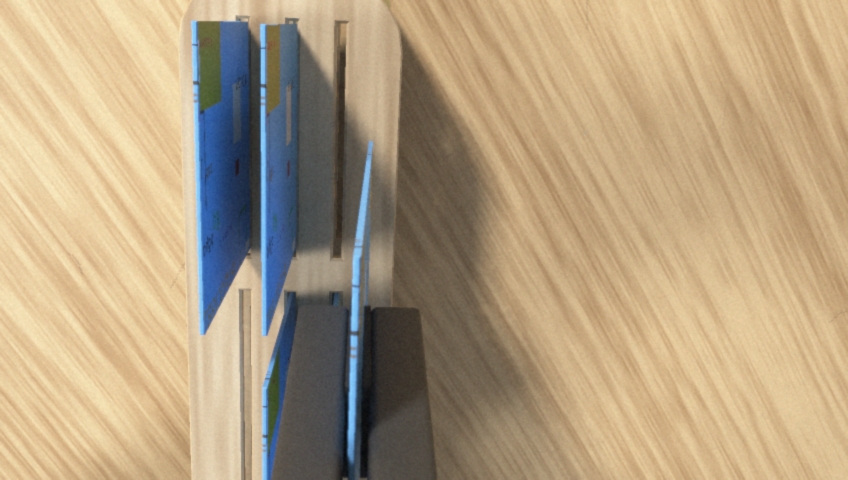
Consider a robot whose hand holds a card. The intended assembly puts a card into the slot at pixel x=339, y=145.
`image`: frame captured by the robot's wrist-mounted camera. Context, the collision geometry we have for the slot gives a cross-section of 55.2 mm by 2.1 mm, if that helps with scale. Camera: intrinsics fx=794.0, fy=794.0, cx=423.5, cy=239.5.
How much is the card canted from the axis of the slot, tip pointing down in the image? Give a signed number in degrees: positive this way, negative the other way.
-1

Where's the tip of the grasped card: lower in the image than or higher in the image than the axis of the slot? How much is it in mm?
24.4 mm lower
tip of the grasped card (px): x=367, y=257
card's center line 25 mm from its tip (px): x=364, y=294
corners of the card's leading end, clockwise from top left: x=368, y=147, x=372, y=147, x=366, y=360, x=362, y=360
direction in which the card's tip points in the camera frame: [-0.04, -0.28, 0.96]

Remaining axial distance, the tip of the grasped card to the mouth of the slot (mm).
Unclear when looking along the axis: roughly 1 to 21 mm. A look from the side would help.
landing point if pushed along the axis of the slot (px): x=367, y=245
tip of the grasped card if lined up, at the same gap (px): x=337, y=152
